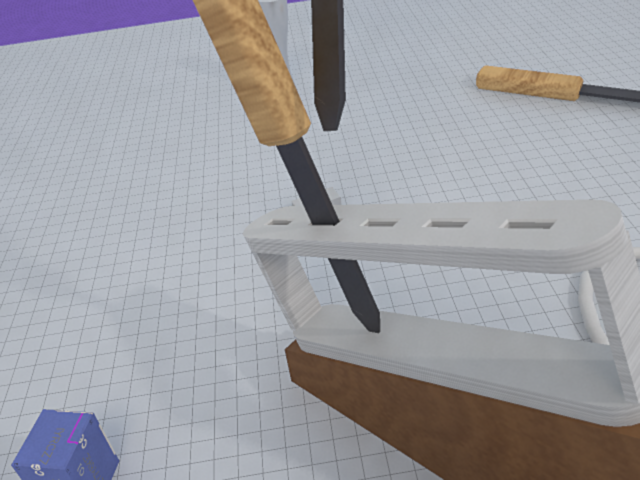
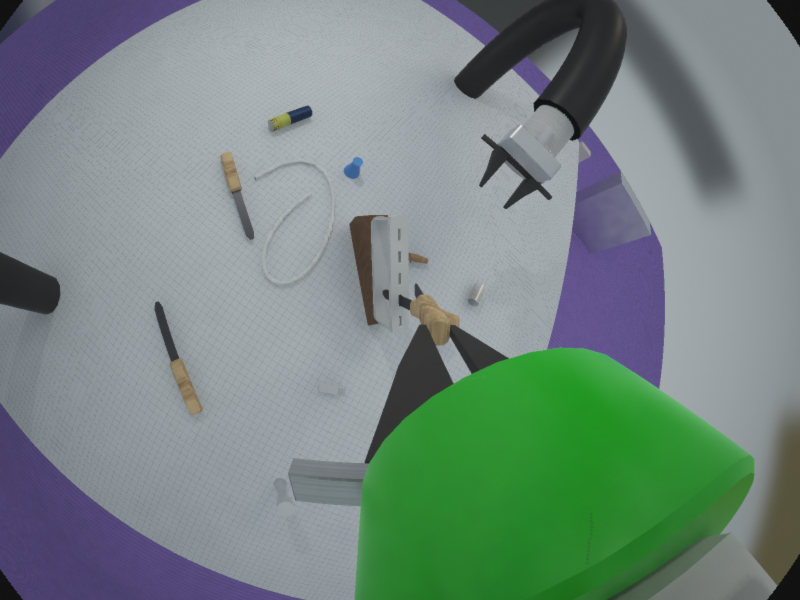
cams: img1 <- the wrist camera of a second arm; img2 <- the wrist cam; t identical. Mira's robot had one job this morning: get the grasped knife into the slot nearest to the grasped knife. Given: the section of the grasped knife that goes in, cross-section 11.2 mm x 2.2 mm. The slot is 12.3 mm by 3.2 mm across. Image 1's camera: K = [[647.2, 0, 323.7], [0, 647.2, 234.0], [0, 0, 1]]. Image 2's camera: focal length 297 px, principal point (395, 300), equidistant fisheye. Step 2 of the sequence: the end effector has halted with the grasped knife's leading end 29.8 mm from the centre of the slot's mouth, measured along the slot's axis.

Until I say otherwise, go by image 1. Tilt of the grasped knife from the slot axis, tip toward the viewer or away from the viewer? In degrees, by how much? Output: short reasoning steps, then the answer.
If it were straight, the grasped knife would be seen about 77° from end-on
It's seen about 93° from end-on
Its back end leans 93 - 77 = 16° away from the viewer, so its tip points toward the viewer
So: Toward, 16°

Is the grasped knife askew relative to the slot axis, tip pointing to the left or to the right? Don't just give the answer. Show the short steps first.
Tip at (330, 131)
30 mm back along its center line: (327, 19)
If it were straight, that would be at (286, 26)
The difference has a component of 41.4 px to the right
At about 3.77 px/mm, that's 41.4 / 3.77 = 11.0 mm
Its back end leans asin(11.0 / 30) = 22° that way, so its tip points to the left
So: Left

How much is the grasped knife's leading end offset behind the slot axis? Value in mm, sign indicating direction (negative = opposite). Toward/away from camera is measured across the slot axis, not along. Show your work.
Image 1: tip at (330, 131), slot at (379, 222)
Image 2: tip at (415, 287), slot at (400, 279)
Let g be the gap along the axis, d the offset away from image 1's camera, and s the offset to the right in image 1
s ≈ -2.9 mm
In image 1 it looks 28.6 mm out along the axis: 0.93 g + 0.38 d = 28.6
In image 2 it looks 3.5 mm across the axis (down is positive): 0.95 d - 0.32 s = 3.5
Solving: g = 29.6 mm, d = 2.7 mm
So: +2.7
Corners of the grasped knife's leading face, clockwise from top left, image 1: (323, 131), (334, 130), (337, 130), (326, 131)
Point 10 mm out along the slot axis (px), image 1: (367, 192)
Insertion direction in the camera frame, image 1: [0.39, 0.85, 0.36]
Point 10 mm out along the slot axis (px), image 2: (404, 280)
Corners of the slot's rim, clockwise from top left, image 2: (398, 273), (401, 273), (401, 284), (398, 284)
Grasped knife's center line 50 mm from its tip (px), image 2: (420, 298)
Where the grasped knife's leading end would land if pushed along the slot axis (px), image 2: (400, 282)
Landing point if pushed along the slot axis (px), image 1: (369, 223)

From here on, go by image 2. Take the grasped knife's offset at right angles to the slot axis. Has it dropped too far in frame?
Yes

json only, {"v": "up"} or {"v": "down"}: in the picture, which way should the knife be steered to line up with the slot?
{"v": "up"}
